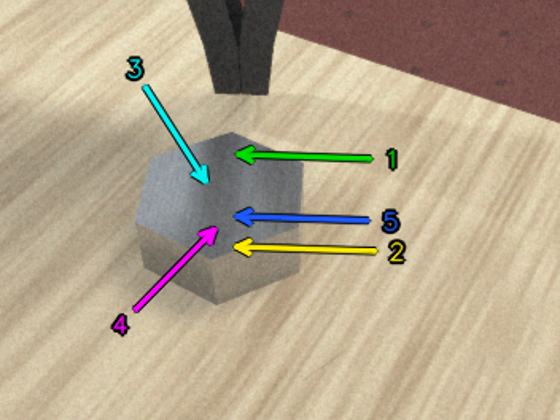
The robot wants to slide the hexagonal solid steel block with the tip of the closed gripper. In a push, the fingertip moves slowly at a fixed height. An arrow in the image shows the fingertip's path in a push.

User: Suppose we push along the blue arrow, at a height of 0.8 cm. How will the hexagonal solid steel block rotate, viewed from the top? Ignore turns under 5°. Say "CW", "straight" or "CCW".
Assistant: straight
